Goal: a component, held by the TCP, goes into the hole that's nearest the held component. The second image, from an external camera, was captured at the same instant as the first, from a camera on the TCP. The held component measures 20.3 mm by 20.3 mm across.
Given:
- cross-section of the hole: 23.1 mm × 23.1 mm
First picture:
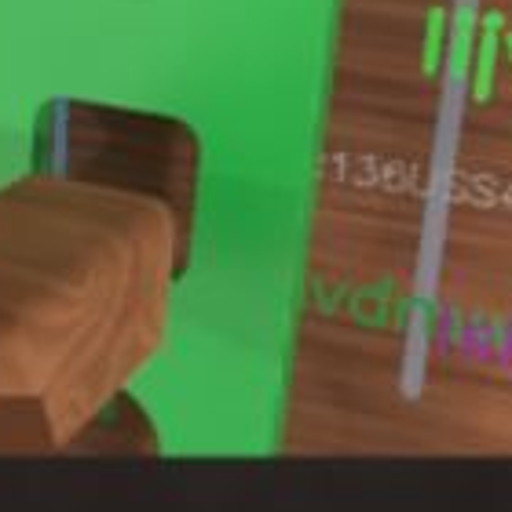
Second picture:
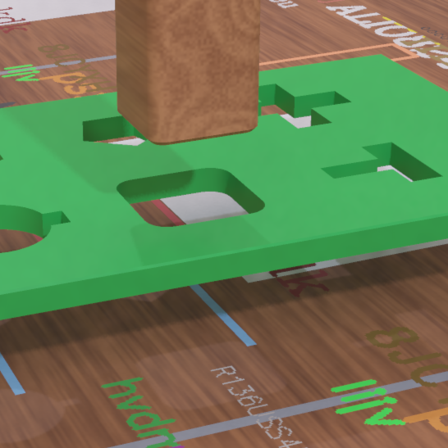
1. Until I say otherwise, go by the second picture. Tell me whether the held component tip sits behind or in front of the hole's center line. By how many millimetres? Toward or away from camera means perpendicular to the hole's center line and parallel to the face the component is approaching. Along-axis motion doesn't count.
5.9 mm in front
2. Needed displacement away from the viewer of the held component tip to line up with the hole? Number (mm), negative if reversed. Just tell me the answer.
+5.9
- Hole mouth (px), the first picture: [110, 190]
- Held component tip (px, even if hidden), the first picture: [91, 261]
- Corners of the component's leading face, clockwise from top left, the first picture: [25, 173], [172, 205], [158, 350], [17, 312]
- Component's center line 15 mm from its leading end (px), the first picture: [34, 305]
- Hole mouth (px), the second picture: [189, 196]
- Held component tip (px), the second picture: [186, 121]
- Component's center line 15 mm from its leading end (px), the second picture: [186, 39]
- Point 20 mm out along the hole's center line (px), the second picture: [189, 93]
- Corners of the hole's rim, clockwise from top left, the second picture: [109, 183], [221, 165], [273, 209], [153, 230]
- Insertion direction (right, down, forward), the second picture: [0.04, 0.90, 0.43]
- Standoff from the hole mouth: 16.9 mm
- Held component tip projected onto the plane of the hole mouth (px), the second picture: [186, 208]
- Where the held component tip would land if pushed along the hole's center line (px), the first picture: [146, 217]
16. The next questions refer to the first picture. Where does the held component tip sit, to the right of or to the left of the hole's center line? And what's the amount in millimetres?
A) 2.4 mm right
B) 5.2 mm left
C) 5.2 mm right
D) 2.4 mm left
C
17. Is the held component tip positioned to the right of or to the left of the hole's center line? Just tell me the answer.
Right
